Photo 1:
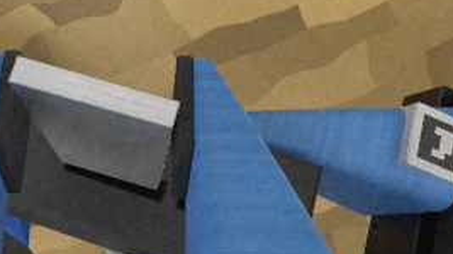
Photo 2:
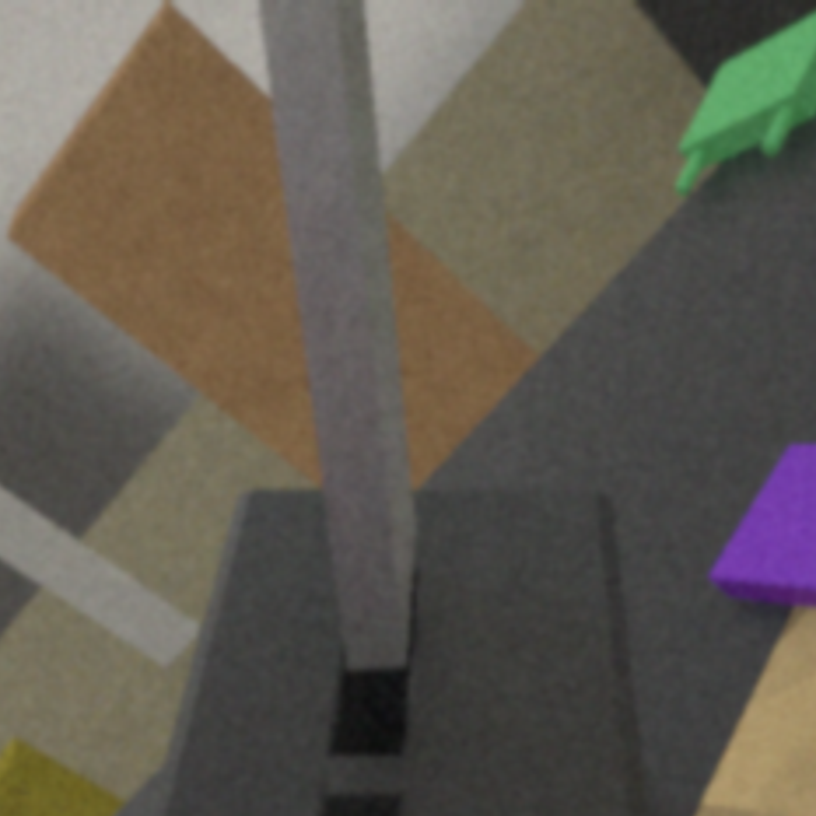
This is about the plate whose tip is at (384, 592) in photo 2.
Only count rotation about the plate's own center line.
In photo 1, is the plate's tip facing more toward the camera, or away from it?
away
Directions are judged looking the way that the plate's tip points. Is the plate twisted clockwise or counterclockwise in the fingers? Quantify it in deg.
clockwise, 14.7°
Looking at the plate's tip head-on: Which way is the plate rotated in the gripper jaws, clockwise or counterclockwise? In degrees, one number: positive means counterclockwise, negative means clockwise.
+14.7
